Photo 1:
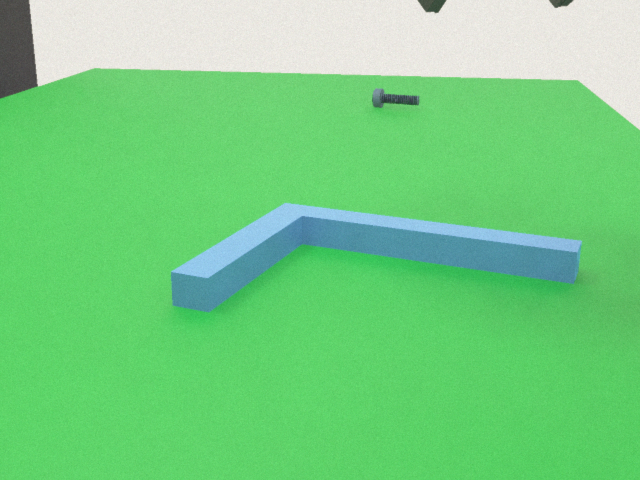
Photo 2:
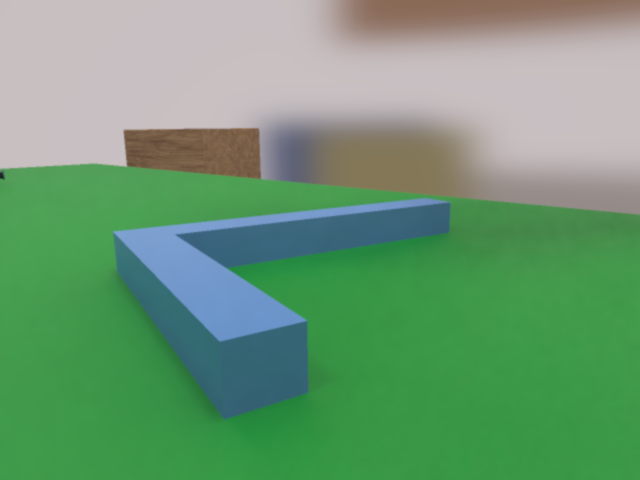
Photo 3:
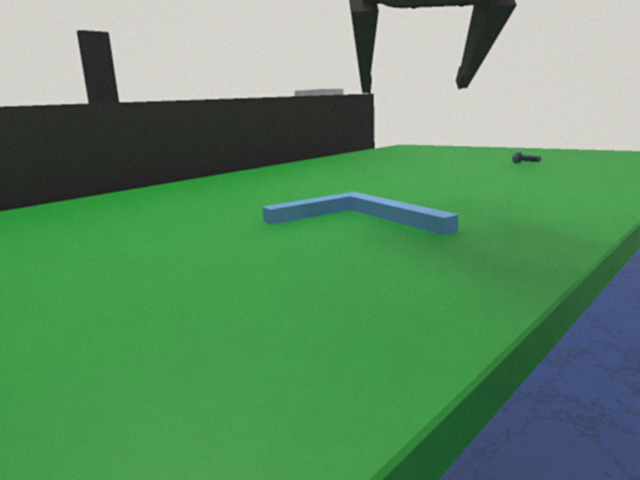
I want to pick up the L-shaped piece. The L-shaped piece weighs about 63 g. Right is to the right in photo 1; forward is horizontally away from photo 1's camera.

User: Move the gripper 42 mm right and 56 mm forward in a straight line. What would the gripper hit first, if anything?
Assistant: Nothing
